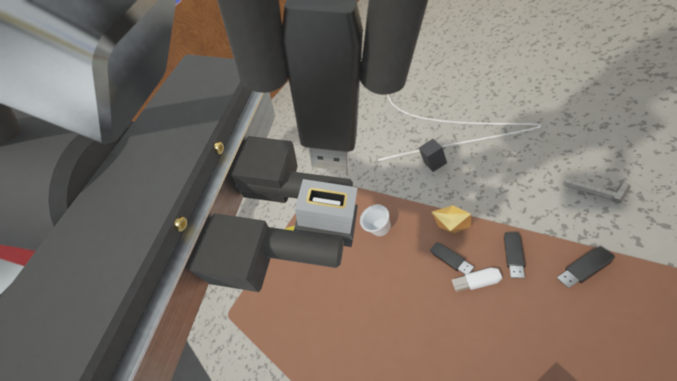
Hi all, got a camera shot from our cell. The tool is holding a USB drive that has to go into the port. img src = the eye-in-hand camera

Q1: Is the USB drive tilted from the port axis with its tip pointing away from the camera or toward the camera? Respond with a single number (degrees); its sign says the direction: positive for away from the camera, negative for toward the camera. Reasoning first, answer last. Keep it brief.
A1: Tip at [330, 164]
50 mm back along its center line: [320, 5]
If it were straight, that would be at [333, 6]
The difference has a component of 0.6 px away from the camera
At about 2.6 px/mm, that's 0.6 / 2.6 = 0.2 mm
Its rear end leans asin(0.2 / 50) = 0° that way
Answer: 0
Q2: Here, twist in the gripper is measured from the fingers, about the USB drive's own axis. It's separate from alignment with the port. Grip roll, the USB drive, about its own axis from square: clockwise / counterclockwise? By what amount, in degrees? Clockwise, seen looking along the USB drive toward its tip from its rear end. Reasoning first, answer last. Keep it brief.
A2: Across its tip, its midline runs from [312, 162] to [347, 166]
Square in the fingers, that would run from [312, 164] to [347, 163]
So it's rolled about 10° clockwise
Answer: 10° clockwise
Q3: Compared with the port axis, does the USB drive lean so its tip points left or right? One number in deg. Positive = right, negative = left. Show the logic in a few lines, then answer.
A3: Tip at [330, 164]
50 mm back along its center line: [320, 5]
If it were straight, that would be at [333, 6]
The difference has a component of 12.7 px left
At about 5.17 px/mm, that's 12.7 / 5.17 = 2.5 mm
Its rear end leans asin(2.5 / 50) = 3° that way, so its tip points right
Answer: 3
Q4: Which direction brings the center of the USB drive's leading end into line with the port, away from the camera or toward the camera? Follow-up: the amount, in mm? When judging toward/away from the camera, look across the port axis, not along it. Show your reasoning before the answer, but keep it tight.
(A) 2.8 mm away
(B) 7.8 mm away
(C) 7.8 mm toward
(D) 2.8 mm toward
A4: Tip at [330, 164], port at [327, 197]
Gap along the axis ≈ 9.3 mm
Pushed straight in, it lands at [329, 179]
Its miss has a component of 18.3 px away from the camera
Scale that way ≈ 2.34 px/mm
Offset = 18.3 / 2.34 = 7.8 mm
Answer: C
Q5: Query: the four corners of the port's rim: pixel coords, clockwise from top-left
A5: [311, 189], [345, 194], [343, 206], [308, 201]
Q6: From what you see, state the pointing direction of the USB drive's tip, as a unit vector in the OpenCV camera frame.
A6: [0.00, 0.54, 0.84]
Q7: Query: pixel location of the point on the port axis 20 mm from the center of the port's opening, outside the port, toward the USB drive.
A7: [327, 162]
